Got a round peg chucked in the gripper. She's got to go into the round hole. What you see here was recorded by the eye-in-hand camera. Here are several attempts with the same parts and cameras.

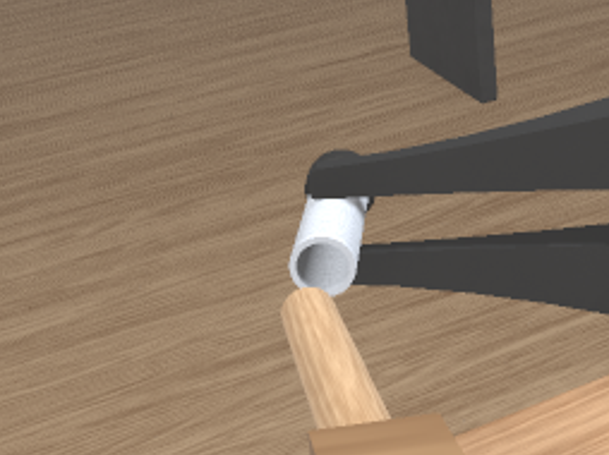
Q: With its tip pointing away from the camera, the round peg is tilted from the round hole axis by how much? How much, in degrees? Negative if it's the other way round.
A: 14

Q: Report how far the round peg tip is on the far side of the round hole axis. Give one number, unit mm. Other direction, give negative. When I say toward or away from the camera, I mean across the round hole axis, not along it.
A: 3.0

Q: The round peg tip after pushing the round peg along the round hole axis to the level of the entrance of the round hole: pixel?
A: (316, 280)

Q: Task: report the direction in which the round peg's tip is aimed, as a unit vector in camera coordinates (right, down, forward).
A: [-0.24, -0.13, 0.96]

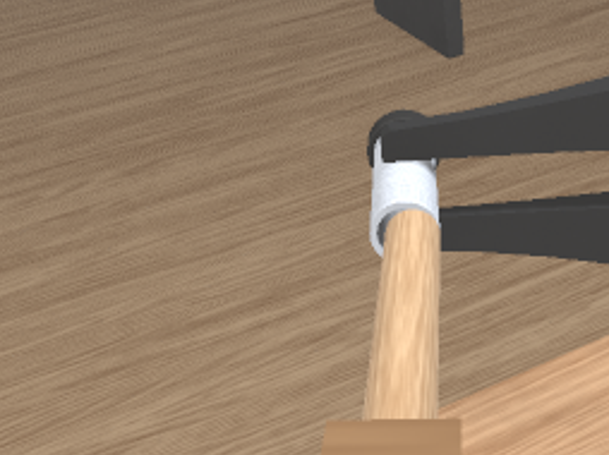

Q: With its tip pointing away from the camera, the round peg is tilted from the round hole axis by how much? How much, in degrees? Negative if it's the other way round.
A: 2

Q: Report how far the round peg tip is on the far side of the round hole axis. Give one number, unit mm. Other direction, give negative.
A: -0.9

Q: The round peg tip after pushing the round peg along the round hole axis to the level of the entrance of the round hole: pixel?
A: (412, 228)

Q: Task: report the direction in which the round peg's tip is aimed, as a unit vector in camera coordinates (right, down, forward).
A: [0.00, -0.32, 0.95]

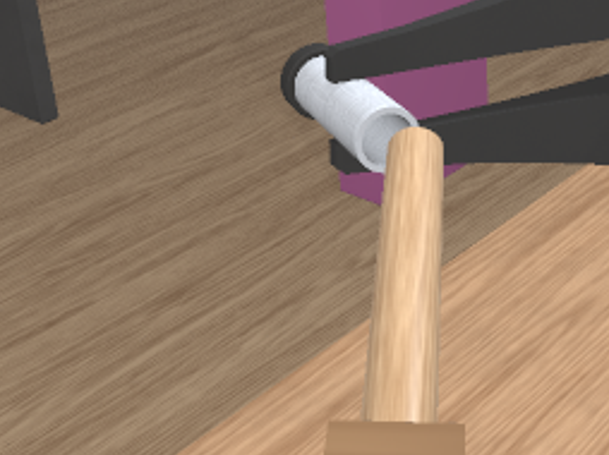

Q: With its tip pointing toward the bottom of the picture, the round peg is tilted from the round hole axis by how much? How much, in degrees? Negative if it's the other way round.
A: -13

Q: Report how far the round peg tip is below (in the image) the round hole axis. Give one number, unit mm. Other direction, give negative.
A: -1.8

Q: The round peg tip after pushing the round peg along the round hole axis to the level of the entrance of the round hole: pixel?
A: (390, 130)

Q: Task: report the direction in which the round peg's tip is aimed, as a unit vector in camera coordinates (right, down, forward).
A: [0.01, -0.52, 0.85]

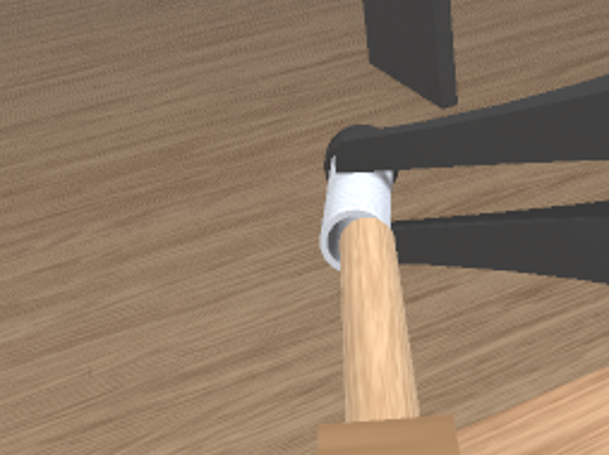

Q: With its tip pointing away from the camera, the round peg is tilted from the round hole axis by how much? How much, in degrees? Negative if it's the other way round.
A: 1

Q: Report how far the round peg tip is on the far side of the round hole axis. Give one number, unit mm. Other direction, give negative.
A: -0.3

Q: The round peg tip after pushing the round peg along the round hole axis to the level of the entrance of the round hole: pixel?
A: (367, 241)

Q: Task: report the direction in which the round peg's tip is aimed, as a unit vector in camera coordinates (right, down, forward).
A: [-0.10, -0.30, 0.95]

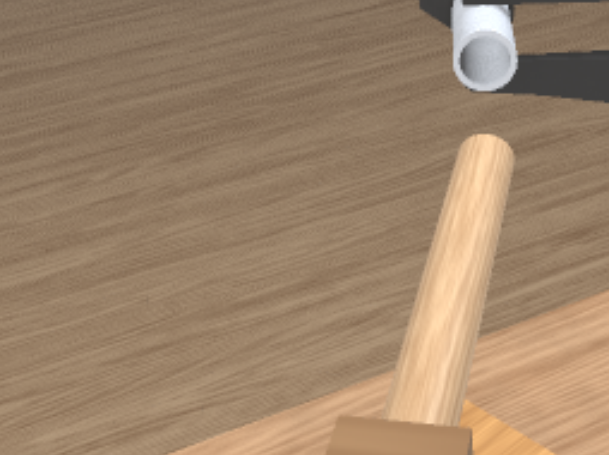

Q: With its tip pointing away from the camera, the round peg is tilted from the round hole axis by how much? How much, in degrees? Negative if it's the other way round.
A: -10

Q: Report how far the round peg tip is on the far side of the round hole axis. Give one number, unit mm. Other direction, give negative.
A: 6.8

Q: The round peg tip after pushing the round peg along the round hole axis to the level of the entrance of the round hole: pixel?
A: (481, 94)

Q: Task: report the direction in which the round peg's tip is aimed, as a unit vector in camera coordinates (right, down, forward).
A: [0.17, -0.51, 0.85]

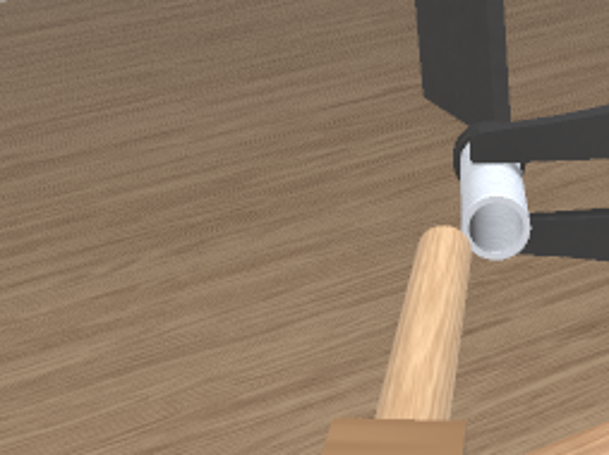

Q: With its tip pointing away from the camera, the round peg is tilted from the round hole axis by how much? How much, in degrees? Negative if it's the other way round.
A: 0

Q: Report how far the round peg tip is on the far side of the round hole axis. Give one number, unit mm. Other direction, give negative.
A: 1.2

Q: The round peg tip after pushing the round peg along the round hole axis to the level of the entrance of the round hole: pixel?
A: (444, 236)

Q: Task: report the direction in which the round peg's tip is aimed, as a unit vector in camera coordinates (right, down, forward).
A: [0.07, -0.28, 0.96]

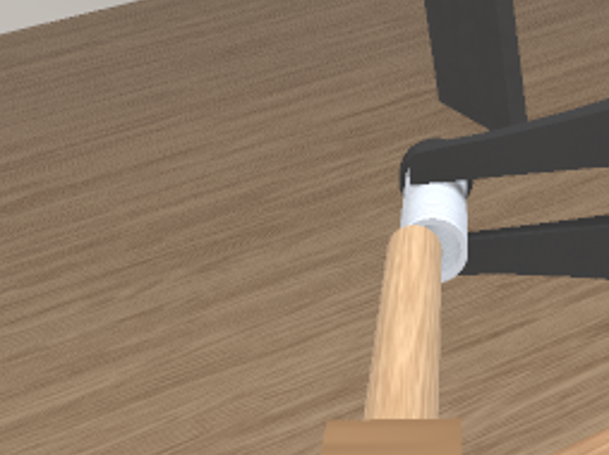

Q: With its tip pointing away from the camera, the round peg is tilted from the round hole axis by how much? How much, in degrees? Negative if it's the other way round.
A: 0

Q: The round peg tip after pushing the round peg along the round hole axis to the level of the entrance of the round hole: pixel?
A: (414, 250)

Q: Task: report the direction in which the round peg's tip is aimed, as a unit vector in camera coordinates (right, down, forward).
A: [0.01, -0.28, 0.96]

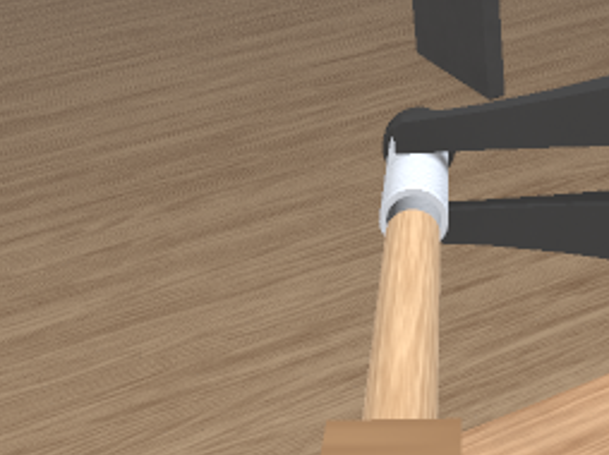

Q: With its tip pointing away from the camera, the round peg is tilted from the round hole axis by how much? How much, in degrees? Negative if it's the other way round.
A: 0

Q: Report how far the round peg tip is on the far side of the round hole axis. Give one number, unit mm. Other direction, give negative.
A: 0.0

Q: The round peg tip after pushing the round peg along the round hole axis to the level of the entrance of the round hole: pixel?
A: (413, 220)

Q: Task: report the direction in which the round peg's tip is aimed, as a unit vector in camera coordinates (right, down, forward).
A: [0.00, -0.32, 0.95]
